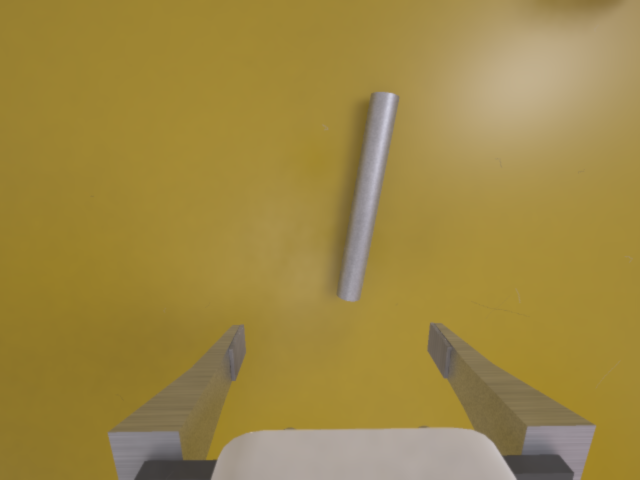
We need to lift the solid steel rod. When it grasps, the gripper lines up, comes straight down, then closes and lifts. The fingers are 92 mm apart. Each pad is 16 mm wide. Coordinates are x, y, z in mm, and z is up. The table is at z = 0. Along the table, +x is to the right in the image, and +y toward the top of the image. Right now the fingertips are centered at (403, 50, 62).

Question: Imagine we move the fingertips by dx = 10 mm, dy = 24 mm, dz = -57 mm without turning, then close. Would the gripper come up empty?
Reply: No.

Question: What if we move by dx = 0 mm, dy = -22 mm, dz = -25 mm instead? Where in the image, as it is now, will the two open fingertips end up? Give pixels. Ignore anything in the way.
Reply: (257, 345) and (409, 344)

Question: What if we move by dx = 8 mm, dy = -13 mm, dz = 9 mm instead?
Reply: (259, 373) and (448, 370)
